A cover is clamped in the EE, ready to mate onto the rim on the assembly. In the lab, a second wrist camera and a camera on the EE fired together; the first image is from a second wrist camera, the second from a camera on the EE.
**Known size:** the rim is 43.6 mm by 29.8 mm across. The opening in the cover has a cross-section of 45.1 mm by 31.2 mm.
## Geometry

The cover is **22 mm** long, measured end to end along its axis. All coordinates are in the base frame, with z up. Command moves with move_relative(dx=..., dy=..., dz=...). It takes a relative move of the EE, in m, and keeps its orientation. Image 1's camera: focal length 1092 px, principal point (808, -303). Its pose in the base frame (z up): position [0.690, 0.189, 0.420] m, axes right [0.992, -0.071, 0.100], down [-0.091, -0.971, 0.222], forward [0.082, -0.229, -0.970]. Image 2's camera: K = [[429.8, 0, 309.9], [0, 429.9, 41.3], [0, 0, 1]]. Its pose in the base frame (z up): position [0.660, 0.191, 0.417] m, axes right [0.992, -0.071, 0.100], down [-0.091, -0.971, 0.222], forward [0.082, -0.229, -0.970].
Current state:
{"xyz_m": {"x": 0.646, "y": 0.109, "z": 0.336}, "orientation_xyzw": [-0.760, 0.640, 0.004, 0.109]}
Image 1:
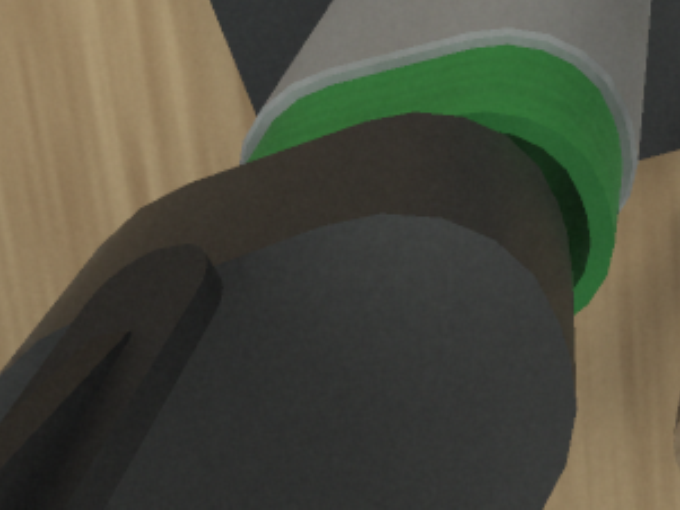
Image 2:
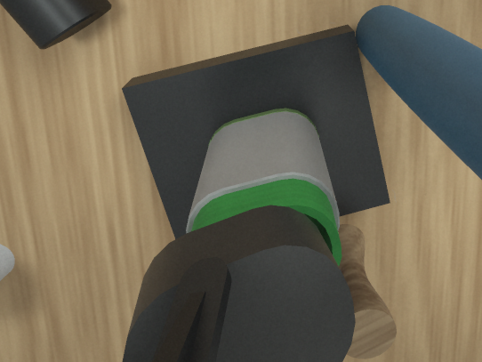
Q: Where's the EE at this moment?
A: {"x": 0.646, "y": 0.109, "z": 0.336}
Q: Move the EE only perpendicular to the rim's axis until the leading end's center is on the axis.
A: move_relative(dx=0.007, dy=0.000, dz=0.000)
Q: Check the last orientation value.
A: [-0.760, 0.640, 0.004, 0.109]
